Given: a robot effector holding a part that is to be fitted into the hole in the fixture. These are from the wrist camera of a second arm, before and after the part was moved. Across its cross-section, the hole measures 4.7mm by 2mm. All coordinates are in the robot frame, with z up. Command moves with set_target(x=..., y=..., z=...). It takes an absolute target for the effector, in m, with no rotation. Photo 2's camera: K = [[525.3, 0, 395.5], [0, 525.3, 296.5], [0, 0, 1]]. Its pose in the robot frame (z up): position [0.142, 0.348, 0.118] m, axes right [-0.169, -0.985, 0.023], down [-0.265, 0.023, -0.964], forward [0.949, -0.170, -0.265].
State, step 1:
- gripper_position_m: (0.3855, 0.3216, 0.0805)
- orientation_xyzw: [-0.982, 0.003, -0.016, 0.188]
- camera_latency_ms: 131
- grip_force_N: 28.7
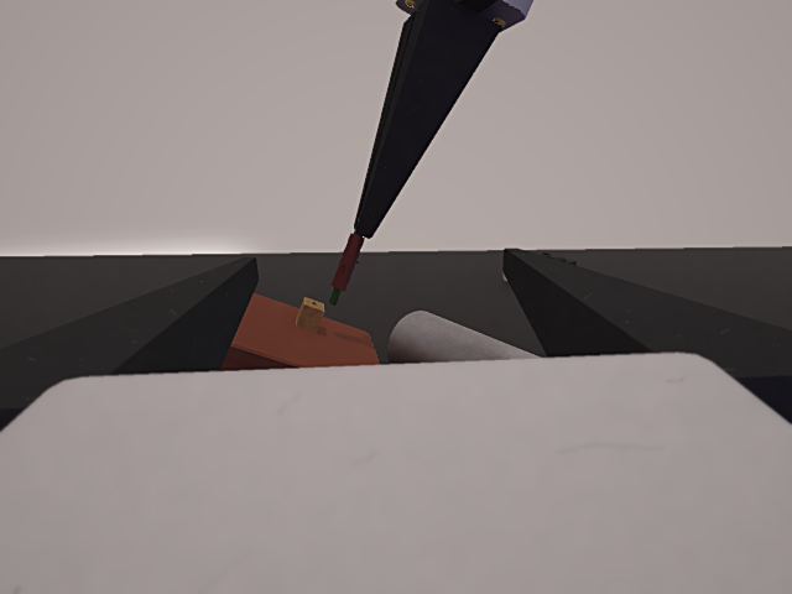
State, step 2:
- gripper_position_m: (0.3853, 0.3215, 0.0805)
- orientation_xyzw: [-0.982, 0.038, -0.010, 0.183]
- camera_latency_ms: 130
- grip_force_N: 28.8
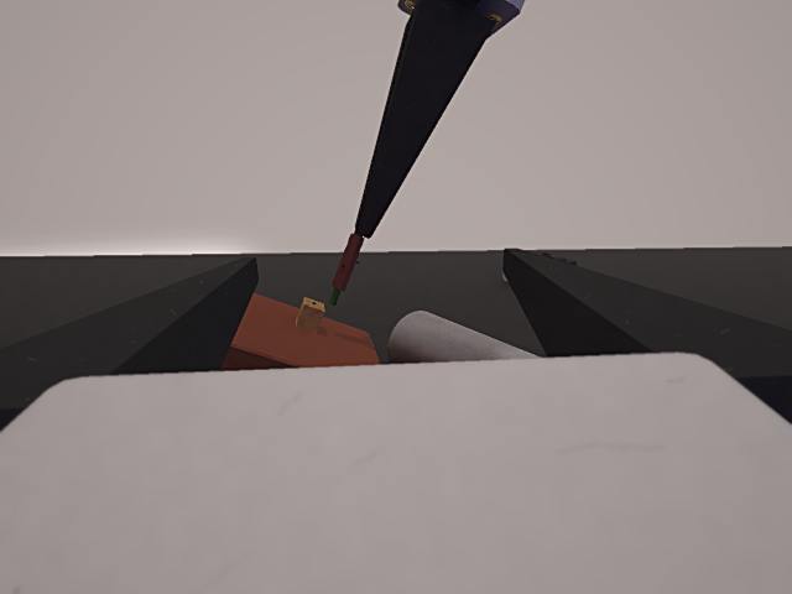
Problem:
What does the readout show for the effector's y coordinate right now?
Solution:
0.3215

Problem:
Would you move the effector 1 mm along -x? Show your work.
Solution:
Now at (0.3853, 0.3215, 0.0805)
Move by (-0.0010, 0.0000, 0.0000)
x: 0.3853 - 0.0010 = 0.3843
y: 0.3215 + 0.0000 = 0.3215
z: 0.0805 + 0.0000 = 0.0805
Answer: set_target(x=0.3843, y=0.3215, z=0.0805)

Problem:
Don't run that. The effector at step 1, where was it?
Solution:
(0.3855, 0.3216, 0.0805)
